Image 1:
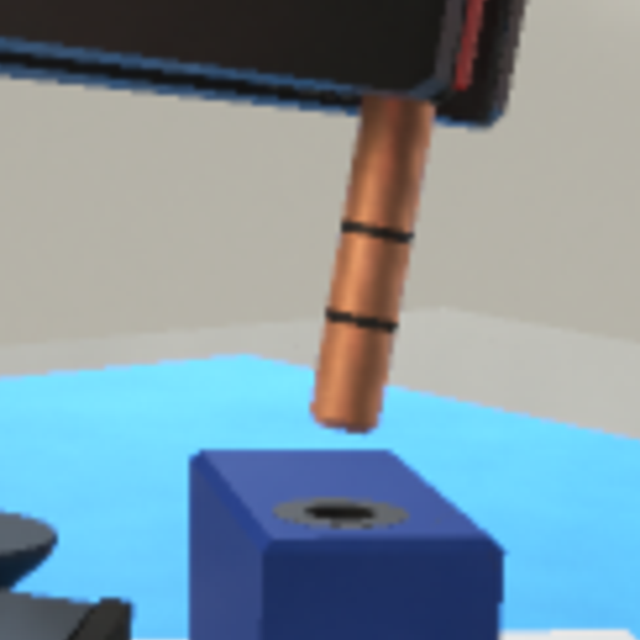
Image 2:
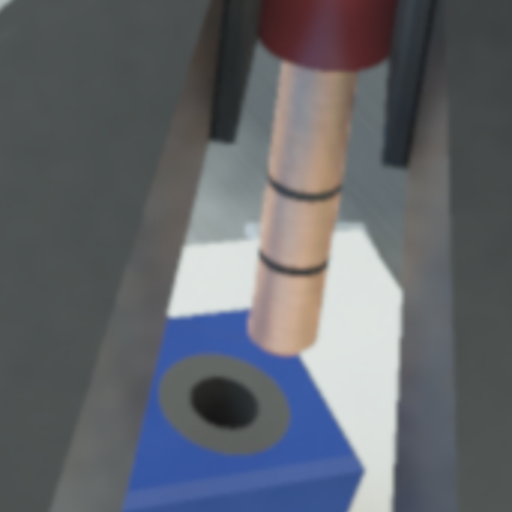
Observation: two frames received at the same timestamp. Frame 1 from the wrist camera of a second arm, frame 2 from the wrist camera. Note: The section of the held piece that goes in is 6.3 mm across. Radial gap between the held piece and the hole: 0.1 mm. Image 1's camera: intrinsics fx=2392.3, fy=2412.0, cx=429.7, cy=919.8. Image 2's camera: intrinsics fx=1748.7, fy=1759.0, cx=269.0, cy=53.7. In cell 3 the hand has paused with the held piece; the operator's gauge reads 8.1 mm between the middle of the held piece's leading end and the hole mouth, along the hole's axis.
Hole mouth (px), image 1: (340, 513)
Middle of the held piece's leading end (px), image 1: (342, 430)
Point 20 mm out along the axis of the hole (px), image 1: (346, 286)
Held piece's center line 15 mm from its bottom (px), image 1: (372, 256)
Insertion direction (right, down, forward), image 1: [-0.04, 0.93, 0.37]
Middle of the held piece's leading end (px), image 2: (281, 341)
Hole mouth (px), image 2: (224, 403)
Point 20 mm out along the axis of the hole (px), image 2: (279, 238)
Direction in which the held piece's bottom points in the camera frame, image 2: [-0.11, 0.89, 0.44]
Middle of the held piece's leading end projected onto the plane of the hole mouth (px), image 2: (259, 404)
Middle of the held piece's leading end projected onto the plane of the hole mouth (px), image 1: (339, 521)
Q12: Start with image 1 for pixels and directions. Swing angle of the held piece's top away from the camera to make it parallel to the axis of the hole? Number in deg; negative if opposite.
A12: -6
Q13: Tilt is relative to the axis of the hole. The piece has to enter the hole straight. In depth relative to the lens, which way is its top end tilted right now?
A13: Away from the lens
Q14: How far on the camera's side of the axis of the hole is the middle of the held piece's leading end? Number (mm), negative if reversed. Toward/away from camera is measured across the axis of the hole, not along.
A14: 3.4
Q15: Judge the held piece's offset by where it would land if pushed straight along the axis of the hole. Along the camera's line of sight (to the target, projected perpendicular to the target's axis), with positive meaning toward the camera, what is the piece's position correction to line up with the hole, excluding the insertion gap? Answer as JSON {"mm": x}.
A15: {"mm": -3.4}
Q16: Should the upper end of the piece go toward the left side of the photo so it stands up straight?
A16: Yes
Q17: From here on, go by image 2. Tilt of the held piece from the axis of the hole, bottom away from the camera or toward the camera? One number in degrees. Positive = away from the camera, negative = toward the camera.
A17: -5
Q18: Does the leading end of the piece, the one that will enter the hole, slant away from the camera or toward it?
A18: toward
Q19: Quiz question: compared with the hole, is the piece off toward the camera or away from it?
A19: Away from it
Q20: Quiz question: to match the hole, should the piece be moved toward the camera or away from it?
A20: Toward it
